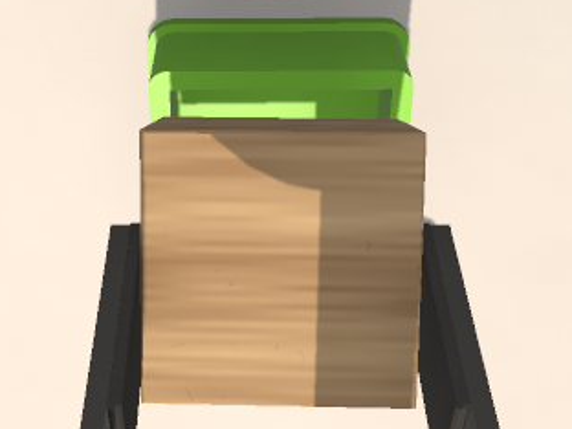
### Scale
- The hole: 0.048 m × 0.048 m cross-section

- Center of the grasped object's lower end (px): [278, 232]
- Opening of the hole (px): [279, 182]
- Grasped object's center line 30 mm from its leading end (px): [280, 264]
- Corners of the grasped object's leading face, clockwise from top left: [164, 116], [397, 119], [390, 345], [164, 341]
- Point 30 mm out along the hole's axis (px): [283, 264]
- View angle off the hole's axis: 33.8°
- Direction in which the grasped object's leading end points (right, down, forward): [0.03, -0.14, 0.99]
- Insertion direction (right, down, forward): [0.00, -0.57, 0.82]
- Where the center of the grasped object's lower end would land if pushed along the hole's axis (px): [275, 163]
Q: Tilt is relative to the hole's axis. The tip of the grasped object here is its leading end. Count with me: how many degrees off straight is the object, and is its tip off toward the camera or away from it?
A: 26.3 degrees, away from the camera.
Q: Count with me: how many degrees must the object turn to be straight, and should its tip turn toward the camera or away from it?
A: 26.3 degrees, toward the camera.
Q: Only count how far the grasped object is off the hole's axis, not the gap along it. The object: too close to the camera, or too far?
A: Too close
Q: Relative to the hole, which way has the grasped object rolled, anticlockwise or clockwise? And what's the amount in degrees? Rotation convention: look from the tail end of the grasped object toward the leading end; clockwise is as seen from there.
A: Clockwise, 0.5°
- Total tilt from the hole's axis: 26.3°
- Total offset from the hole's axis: 0.005 m
